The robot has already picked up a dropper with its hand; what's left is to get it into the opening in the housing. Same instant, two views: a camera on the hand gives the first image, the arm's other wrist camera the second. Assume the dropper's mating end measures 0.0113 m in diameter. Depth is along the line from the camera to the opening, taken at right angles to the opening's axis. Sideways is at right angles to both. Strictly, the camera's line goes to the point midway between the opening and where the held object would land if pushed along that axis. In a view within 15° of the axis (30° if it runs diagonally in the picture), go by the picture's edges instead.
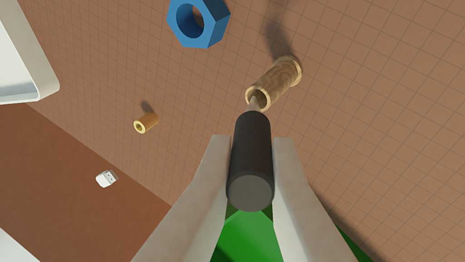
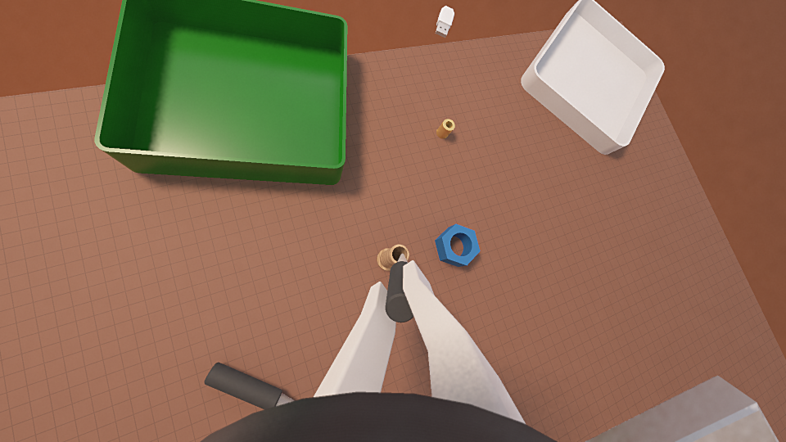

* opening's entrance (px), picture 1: (257, 99)
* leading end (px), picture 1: (253, 97)
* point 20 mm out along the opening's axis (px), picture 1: (237, 117)
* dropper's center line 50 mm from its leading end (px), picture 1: (252, 140)
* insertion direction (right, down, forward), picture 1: [0.51, -0.49, 0.70]
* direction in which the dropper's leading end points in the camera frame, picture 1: [0.07, -0.41, 0.91]
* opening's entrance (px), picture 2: (399, 254)
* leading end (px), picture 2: (402, 255)
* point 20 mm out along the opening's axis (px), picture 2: (407, 250)
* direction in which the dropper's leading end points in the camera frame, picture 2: [0.04, -0.19, 0.98]
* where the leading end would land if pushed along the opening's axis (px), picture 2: (401, 255)
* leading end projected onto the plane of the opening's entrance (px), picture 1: (255, 96)
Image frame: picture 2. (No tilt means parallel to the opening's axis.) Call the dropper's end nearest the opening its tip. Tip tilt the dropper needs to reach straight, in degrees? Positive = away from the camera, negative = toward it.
-25°
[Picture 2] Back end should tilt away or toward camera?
away
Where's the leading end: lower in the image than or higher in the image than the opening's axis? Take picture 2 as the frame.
lower
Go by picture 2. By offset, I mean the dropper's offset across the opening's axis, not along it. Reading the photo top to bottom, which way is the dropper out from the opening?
Toward the bottom
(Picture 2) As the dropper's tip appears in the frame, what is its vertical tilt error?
Tip tilted up
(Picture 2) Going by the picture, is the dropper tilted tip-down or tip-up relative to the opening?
tip-up
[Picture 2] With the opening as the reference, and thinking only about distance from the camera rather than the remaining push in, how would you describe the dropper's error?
Further from the camera than the target
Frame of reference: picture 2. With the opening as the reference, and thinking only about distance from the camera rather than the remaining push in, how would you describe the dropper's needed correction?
Closer to the camera
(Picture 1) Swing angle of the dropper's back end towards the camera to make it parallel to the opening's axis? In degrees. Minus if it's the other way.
-25
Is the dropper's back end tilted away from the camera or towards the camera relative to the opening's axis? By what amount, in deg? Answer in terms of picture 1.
towards, 25 deg
